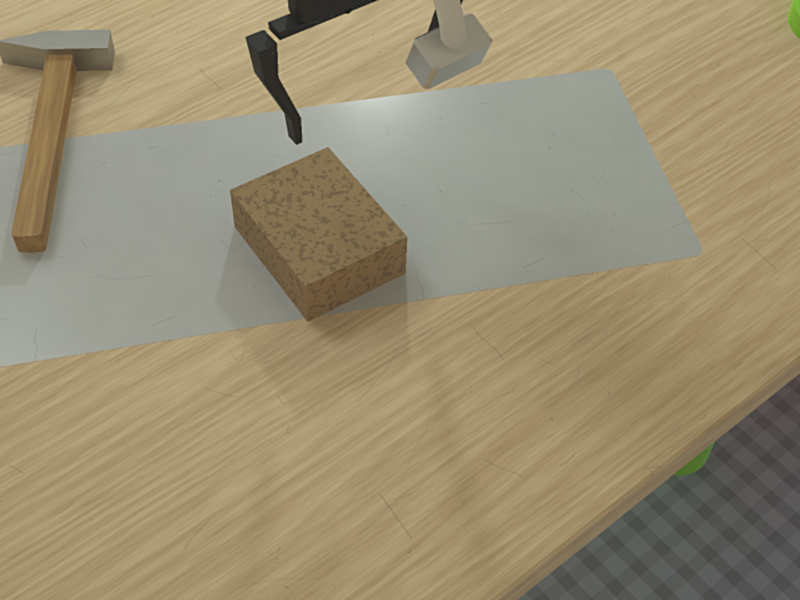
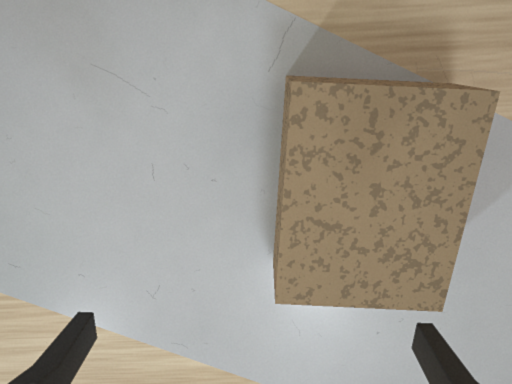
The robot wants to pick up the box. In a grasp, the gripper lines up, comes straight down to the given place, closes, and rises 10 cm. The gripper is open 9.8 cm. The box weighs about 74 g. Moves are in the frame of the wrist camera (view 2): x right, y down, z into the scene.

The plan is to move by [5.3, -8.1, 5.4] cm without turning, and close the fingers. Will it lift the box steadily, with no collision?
Yes

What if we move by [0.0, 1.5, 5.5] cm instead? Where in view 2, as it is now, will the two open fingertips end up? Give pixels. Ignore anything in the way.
[147, 316] and [363, 323]
